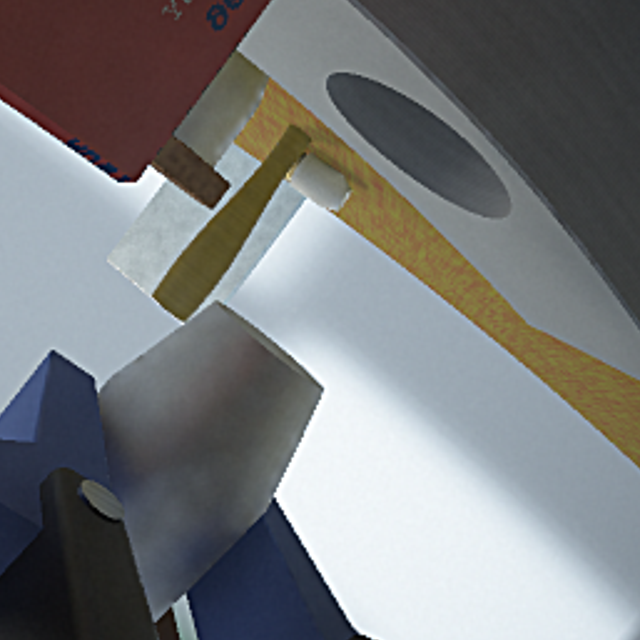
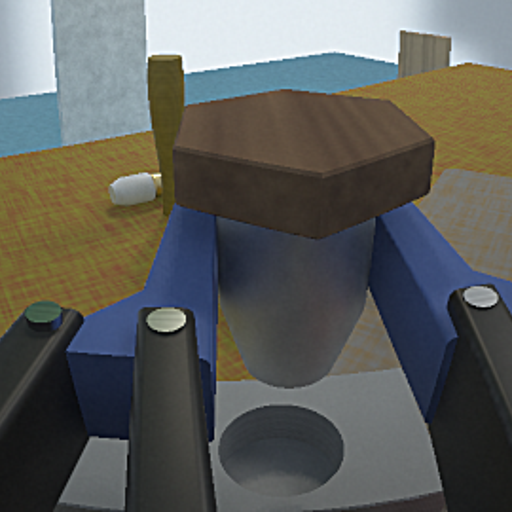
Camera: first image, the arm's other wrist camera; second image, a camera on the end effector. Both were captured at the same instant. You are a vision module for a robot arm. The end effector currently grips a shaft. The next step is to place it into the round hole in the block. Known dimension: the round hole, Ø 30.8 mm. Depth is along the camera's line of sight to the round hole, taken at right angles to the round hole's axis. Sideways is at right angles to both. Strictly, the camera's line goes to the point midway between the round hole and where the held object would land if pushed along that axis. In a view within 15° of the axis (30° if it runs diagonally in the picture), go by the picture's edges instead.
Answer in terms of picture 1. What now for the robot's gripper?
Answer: It's lined up and straight, so slide it straight in.
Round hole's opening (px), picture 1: [417, 147]
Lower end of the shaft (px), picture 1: [270, 344]
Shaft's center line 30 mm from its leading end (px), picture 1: [131, 507]
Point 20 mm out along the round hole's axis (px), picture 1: [332, 268]
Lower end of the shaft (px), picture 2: [288, 356]
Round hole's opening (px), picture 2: [281, 447]
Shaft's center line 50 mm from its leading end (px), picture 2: [298, 135]
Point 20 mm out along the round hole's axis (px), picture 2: [285, 397]
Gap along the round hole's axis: 32.9 mm
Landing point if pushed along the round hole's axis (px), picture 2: [282, 446]
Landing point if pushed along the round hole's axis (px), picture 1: [415, 146]
